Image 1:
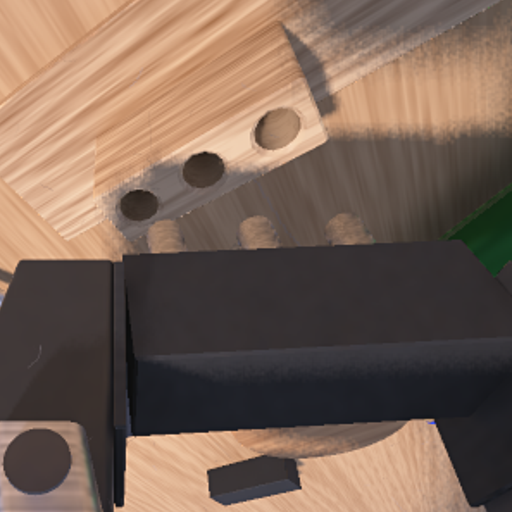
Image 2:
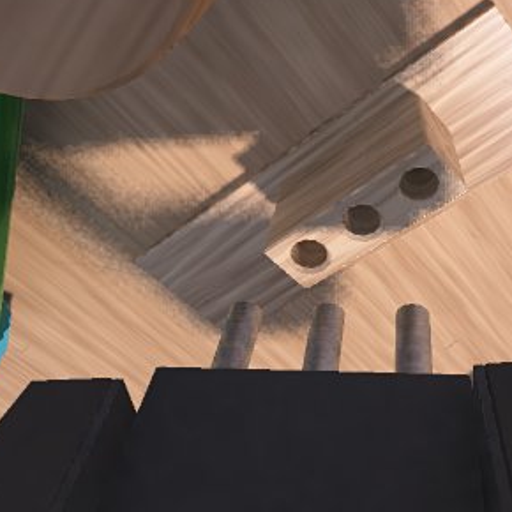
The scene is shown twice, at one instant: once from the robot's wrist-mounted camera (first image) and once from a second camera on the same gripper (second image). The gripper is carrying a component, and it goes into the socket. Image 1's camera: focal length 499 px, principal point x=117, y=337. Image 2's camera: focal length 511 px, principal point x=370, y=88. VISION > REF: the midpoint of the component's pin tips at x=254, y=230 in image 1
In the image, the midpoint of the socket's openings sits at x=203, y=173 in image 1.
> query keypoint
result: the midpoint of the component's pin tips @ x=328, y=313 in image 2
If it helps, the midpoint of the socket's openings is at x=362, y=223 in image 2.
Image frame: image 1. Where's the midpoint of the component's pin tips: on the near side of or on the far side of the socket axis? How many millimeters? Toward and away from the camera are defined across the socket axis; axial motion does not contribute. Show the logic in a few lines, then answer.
Image 1: leading end at x=254, y=230, socket at x=203, y=173
Image 2: leading end at x=328, y=313, socket at x=362, y=223
Let g be the gap along the axis, d the offset away from image 1's camera, and s the offset to the right in image 1
s ≈ 5.3 mm
In image 1 it looks 8.6 mm out along the axis: 0.59 g + 0.8 d - 0.04 s = 8.6
In image 2 it looks 12.4 mm out along the axis: 0.65 g - 0.7 d + 0.3 s = 12.4
Solving: g = 15.9 mm, d = -0.7 mm
Answer: 0.7 mm to the near side

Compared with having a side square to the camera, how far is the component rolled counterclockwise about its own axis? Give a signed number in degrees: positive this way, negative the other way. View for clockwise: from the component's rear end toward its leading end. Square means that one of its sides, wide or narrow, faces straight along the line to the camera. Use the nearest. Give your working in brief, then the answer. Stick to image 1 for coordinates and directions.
Across its leading end, its midline runs from x=148, y=235 to x=357, y=226
Square to the camera, that would run from x=158, y=274 to x=363, y=181
So it's rolled about 29° clockwise
Answer: -29

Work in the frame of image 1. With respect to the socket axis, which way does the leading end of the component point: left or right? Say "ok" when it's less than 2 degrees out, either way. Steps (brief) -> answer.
Leading end at x=254, y=230
20 mm back along its center line: x=301, y=342
If it were straight, that would be at x=283, y=355
The difference has a component of 19.4 px right
At about 9.77 px/mm, that's 19.4 / 9.77 = 2.0 mm
Its rear end leans asin(2.0 / 20) = 6° that way, so its leading end points left
Answer: left

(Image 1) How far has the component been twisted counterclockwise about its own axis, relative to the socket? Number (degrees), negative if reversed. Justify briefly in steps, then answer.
Across its leading end, its midline runs from x=148, y=235 to x=357, y=226
Matched to the socket, that would run from x=163, y=281 to x=360, y=171
So it's rolled about 35° clockwise
Answer: -35

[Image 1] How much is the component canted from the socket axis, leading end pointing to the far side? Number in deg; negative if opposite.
5

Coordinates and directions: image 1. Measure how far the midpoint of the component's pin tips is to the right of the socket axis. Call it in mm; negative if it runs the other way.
5.3
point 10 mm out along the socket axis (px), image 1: x=210, y=215
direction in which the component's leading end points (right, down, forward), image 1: [-0.07, -0.74, 0.67]
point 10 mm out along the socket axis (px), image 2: x=361, y=267
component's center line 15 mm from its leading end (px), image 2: x=311, y=427
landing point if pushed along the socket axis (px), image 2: x=335, y=235
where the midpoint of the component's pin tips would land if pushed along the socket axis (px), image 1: x=237, y=159

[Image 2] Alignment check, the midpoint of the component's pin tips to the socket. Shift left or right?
right

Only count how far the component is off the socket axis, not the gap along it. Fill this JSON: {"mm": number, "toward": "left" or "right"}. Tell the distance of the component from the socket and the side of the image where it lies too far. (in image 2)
{"mm": 4.4, "toward": "left"}
